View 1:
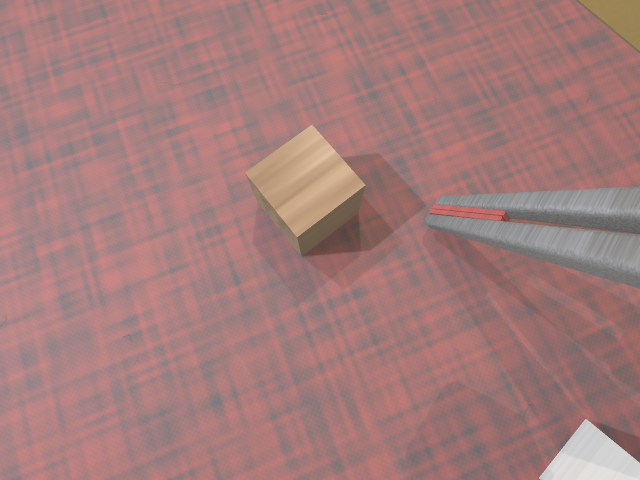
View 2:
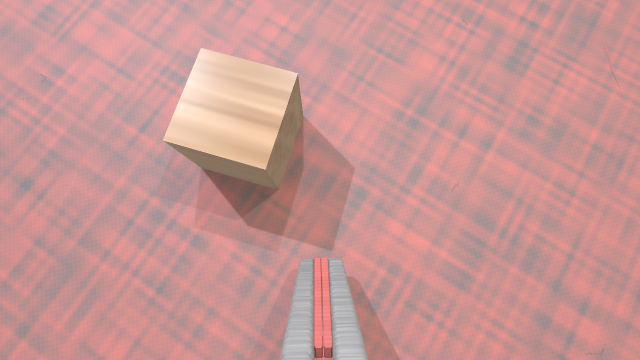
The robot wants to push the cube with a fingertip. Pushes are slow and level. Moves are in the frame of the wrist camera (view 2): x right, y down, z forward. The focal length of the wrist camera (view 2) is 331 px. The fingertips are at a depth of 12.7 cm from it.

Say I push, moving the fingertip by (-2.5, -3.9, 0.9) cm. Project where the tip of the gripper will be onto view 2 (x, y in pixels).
(261, 161)

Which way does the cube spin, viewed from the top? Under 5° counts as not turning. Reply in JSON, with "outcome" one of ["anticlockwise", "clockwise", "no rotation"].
{"outcome": "no rotation"}
